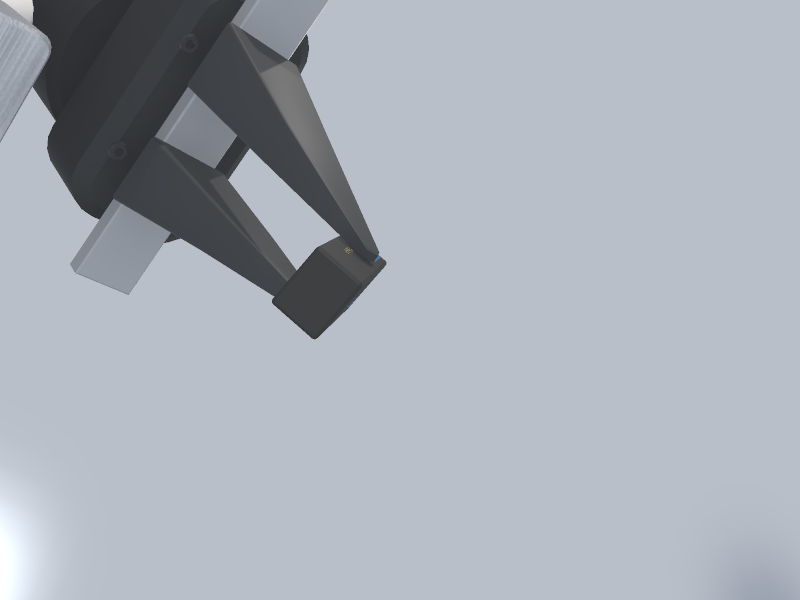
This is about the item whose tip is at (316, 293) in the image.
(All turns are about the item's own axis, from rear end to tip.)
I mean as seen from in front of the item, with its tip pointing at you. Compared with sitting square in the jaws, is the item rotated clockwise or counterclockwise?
clockwise

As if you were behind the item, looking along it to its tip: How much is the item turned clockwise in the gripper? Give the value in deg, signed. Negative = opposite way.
-5

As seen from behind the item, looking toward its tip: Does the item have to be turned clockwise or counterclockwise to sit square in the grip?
clockwise

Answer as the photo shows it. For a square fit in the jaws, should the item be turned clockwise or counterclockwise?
counterclockwise
